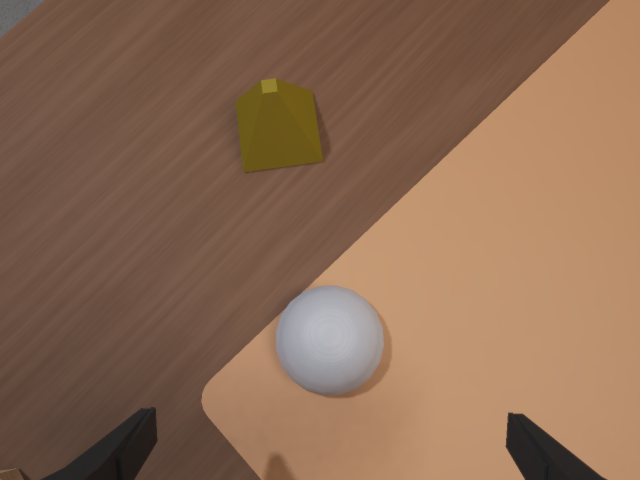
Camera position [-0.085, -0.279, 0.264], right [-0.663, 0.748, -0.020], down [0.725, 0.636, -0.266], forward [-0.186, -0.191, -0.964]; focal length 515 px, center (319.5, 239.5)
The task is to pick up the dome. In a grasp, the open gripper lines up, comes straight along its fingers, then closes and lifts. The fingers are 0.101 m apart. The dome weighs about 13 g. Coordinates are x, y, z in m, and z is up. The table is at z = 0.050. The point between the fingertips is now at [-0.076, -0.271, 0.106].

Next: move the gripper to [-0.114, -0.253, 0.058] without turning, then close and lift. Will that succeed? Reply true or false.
false

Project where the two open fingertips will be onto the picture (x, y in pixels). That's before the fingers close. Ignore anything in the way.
[300, 368] and [563, 371]

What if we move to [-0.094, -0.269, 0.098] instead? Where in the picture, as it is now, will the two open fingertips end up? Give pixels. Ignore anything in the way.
[212, 379] and [538, 383]
